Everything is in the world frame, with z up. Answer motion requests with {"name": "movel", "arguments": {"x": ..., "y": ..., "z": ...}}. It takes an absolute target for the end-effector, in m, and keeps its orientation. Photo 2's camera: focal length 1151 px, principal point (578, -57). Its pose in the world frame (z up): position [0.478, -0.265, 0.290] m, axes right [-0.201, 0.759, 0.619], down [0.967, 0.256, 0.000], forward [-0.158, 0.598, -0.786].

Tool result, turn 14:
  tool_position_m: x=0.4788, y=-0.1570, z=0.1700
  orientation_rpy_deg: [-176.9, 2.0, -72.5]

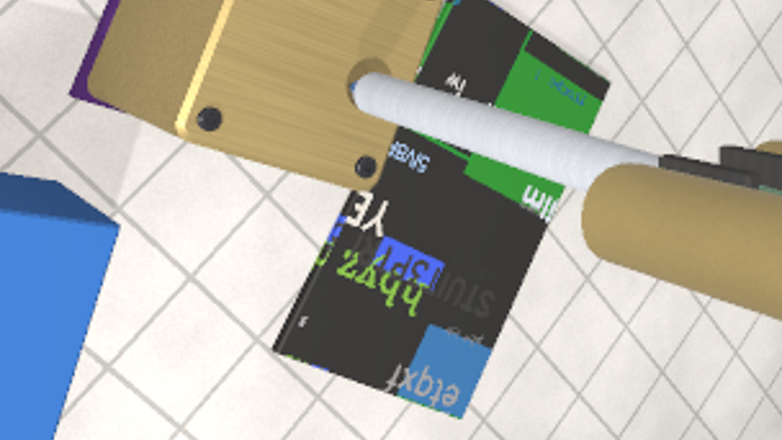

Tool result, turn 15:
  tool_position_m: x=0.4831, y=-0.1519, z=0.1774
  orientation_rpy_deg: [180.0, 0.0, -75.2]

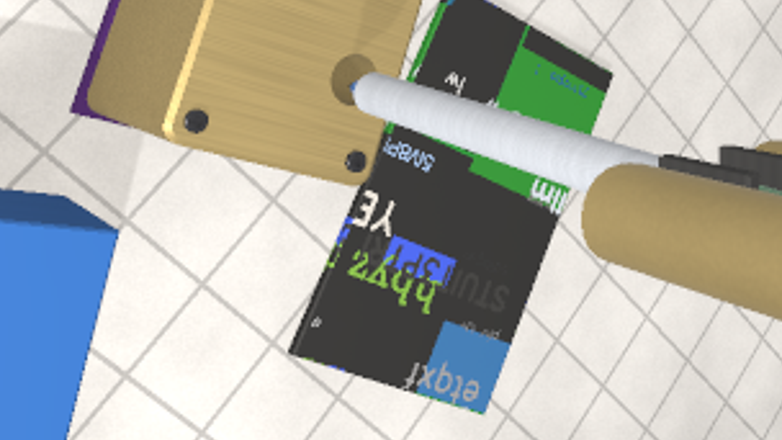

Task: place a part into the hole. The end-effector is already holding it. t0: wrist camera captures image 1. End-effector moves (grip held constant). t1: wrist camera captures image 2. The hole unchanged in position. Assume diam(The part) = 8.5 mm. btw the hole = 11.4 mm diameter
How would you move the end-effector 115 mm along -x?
{"name": "movel", "arguments": {"x": 0.3681, "y": -0.1519, "z": 0.1774}}
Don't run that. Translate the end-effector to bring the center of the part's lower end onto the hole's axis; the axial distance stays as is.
{"name": "movel", "arguments": {"x": 0.4817, "y": -0.1475, "z": 0.1774}}
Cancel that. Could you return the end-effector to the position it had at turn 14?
{"name": "movel", "arguments": {"x": 0.4788, "y": -0.1570, "z": 0.1700}}
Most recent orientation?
[180.0, 0.0, -75.2]
